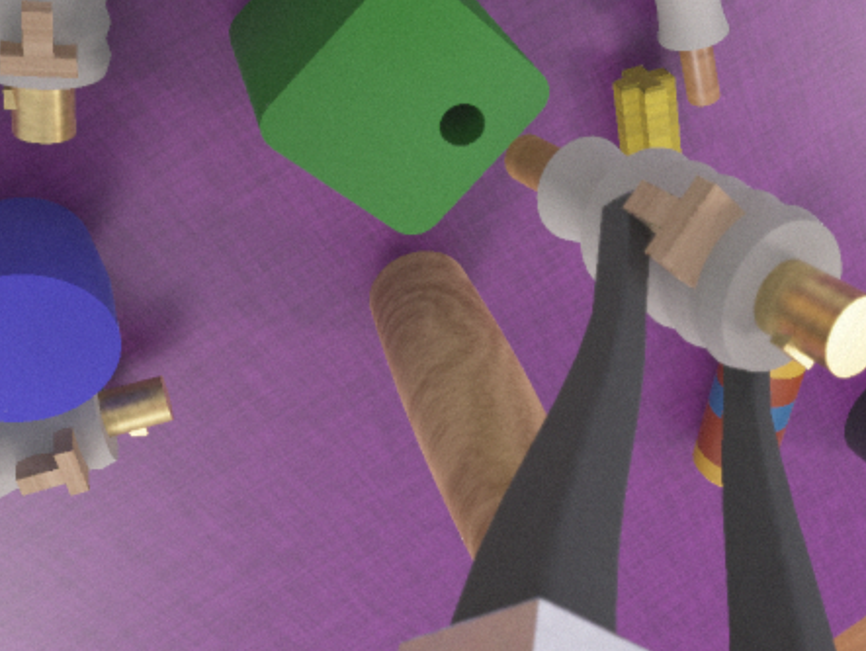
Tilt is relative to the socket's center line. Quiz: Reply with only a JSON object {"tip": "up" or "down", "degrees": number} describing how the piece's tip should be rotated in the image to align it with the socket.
{"tip": "up", "degrees": 5}
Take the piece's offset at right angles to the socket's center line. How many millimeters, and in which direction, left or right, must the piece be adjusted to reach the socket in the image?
3.5 mm, left
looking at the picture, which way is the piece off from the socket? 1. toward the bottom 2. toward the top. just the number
2
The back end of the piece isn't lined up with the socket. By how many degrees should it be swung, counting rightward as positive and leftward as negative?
-14°
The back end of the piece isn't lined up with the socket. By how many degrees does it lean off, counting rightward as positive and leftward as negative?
+14°
